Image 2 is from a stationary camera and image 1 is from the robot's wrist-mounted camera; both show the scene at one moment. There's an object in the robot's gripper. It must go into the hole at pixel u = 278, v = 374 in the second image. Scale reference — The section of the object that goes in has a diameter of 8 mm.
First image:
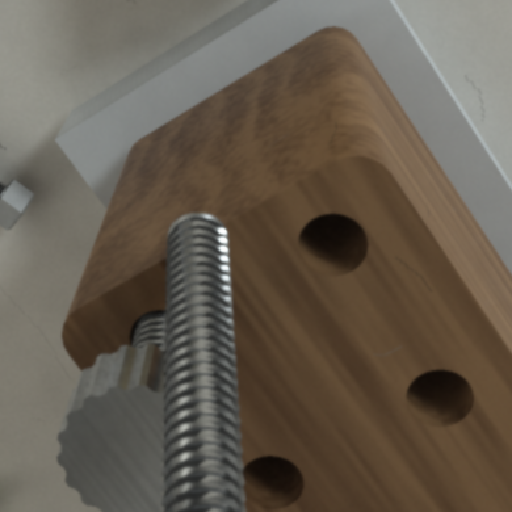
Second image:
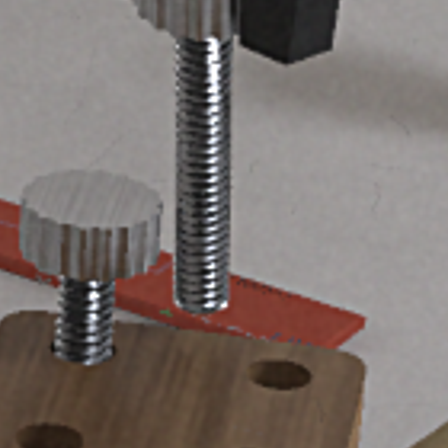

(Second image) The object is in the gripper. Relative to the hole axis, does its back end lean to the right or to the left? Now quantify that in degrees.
Left, 3°

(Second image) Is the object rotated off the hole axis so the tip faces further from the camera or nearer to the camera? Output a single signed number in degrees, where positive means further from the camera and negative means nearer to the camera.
+12

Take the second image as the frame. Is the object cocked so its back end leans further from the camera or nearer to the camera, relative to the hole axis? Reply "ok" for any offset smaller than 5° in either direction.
Nearer

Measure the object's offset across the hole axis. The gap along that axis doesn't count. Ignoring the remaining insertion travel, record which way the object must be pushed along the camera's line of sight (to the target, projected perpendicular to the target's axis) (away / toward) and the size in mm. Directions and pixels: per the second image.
Toward, 13.3 mm

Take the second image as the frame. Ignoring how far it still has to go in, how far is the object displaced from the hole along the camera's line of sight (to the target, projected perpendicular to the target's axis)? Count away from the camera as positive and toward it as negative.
+13.3 mm
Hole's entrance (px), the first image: [332, 245]
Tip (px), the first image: [197, 235]
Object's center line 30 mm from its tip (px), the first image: [201, 430]
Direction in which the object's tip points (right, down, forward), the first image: [-0.03, -0.45, 0.89]
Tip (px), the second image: [200, 299]
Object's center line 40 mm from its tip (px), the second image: [204, 62]
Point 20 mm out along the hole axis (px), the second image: [290, 243]
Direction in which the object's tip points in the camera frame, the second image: [-0.05, 0.71, 0.70]
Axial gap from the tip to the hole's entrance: 3.9 mm
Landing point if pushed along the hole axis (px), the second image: [199, 324]
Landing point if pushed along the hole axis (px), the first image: [200, 220]

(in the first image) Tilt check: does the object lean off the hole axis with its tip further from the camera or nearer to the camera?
Nearer

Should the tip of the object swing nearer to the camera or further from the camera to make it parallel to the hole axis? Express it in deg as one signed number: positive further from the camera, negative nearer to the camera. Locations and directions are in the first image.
+11
